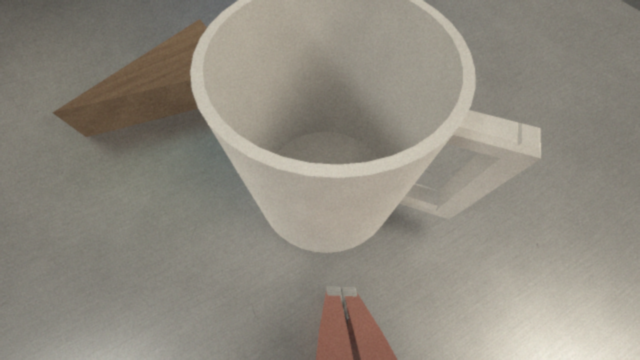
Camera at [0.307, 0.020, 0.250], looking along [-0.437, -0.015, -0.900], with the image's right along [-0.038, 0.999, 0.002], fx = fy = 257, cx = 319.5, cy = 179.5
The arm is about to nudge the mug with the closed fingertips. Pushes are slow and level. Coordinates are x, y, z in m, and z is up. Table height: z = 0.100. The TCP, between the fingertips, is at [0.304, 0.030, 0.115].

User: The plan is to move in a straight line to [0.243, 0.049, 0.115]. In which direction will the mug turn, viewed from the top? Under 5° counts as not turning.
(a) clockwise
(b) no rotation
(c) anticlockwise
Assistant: c

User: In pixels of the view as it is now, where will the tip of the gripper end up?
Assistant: [374, 183]

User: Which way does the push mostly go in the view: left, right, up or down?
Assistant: up

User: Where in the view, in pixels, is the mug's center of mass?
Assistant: [338, 154]

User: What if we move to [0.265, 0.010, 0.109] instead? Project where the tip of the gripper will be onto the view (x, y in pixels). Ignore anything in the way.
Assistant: [304, 220]

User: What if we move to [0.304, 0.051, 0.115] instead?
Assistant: [385, 300]
